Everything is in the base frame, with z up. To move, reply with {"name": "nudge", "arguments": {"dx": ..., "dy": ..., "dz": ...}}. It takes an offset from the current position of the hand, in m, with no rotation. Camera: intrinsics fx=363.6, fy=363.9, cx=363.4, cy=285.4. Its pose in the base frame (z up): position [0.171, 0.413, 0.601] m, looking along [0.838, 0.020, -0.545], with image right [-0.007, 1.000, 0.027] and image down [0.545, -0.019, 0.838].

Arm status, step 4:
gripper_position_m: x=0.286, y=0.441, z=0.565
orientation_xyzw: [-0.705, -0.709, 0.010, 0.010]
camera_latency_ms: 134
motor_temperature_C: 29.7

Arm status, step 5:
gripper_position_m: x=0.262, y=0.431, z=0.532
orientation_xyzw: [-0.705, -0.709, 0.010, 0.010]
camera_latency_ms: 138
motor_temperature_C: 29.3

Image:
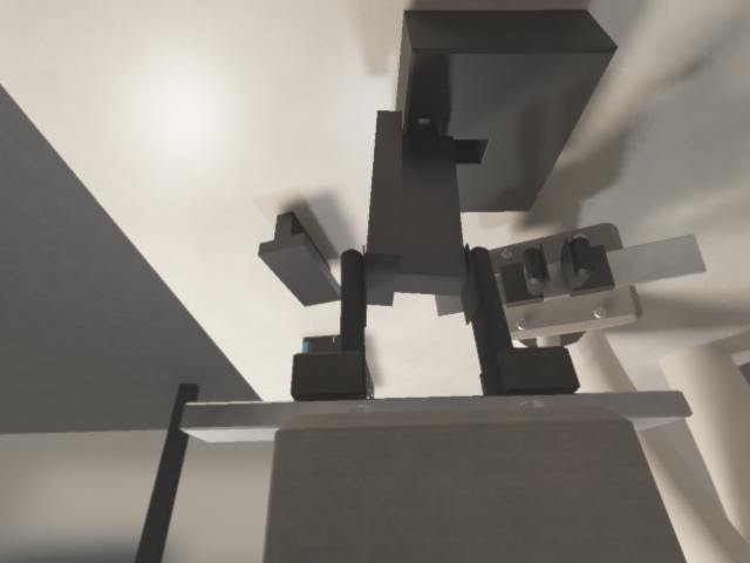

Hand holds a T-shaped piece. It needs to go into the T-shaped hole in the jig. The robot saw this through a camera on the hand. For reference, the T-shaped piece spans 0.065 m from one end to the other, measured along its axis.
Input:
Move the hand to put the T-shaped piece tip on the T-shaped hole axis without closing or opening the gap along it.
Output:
{"name": "nudge", "arguments": {"dx": 0.008, "dy": 0.017, "dz": 0.000}}
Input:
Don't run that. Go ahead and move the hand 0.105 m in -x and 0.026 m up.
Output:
{"name": "nudge", "arguments": {"dx": -0.105, "dy": 0.000, "dz": 0.026}}
